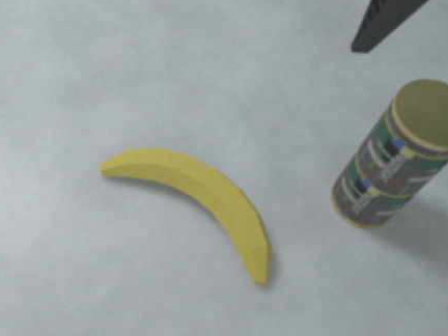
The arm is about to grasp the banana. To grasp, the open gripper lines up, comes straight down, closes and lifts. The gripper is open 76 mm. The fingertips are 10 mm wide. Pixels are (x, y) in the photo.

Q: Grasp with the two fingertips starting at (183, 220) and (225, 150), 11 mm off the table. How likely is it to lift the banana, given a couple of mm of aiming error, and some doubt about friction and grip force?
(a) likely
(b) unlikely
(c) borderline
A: a
